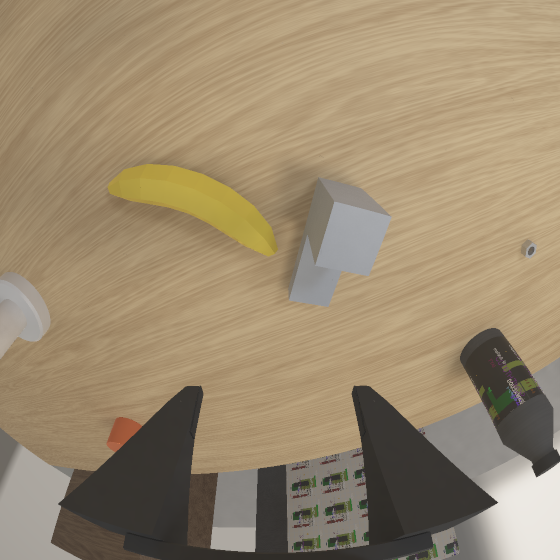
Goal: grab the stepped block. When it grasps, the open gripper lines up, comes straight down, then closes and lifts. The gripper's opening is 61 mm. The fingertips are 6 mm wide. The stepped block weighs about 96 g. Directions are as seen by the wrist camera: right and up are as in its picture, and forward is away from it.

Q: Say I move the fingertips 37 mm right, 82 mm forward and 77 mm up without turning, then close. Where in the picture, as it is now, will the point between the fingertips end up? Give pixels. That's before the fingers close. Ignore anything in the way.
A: (333, 232)

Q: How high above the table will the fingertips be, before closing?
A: 21 mm

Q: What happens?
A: It's held firmly, and lifts cleanly.
